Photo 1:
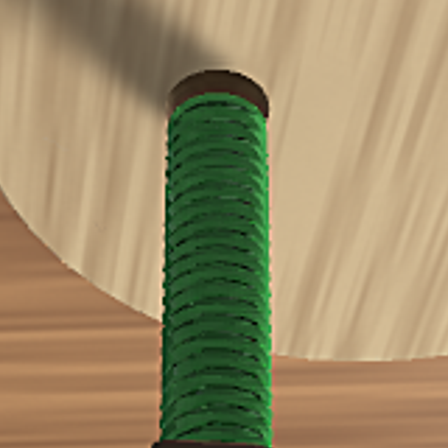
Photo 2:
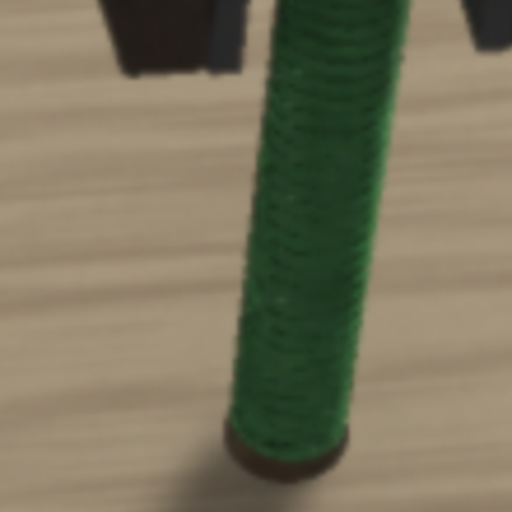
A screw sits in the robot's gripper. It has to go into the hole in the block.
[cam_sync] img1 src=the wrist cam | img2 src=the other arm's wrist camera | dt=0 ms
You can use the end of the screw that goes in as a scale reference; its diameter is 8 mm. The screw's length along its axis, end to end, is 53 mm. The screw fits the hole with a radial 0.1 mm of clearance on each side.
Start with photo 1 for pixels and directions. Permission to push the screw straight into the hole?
Not yet. Swing the screw's rear end 3° to the near side, pivoting on its tip. Then push it straight in.
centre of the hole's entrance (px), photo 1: (217, 109)
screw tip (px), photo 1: (217, 126)
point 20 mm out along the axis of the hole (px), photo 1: (218, 301)
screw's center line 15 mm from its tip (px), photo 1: (216, 276)
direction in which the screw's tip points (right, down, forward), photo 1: [0.00, -0.84, 0.54]
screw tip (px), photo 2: (287, 415)
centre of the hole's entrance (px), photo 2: (285, 432)
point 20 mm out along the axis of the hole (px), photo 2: (295, 232)
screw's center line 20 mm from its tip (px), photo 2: (314, 212)
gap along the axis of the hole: 1.8 mm
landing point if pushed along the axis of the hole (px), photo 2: (287, 432)
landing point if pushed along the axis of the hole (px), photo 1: (217, 110)

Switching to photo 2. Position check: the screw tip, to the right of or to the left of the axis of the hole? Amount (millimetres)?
right, 0.1 mm
